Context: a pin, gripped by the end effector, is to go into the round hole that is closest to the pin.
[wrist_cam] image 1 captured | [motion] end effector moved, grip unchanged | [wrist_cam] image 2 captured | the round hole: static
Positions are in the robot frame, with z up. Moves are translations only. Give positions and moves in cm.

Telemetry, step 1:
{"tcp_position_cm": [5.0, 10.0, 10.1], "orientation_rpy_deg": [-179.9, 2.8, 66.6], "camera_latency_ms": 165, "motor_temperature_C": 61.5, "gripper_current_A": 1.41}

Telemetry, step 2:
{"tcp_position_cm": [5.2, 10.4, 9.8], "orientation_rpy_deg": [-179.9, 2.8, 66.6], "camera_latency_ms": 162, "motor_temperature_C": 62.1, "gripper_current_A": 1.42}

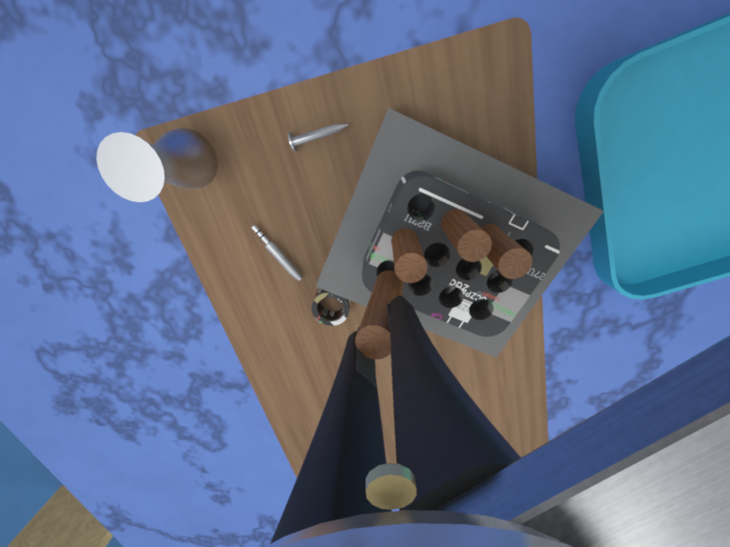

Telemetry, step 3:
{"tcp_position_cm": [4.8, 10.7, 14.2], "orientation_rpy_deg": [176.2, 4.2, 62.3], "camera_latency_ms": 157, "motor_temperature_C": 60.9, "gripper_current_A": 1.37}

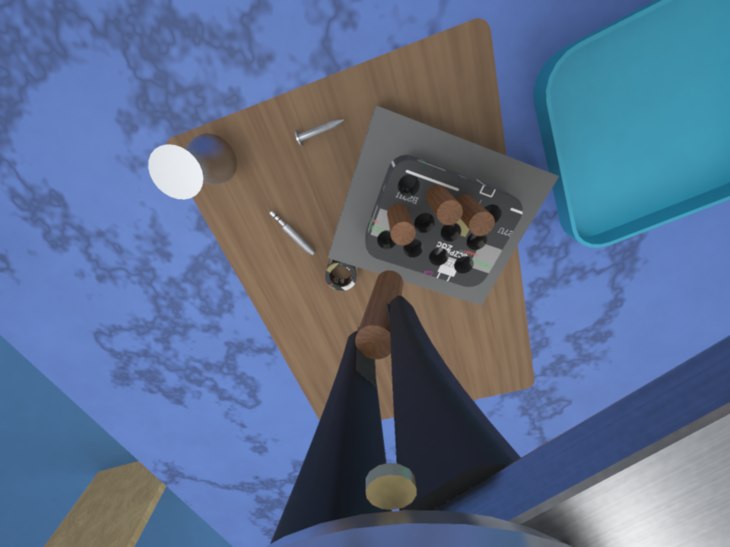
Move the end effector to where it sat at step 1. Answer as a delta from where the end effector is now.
[0.2, -0.7, -4.1]
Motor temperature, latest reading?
60.9 C
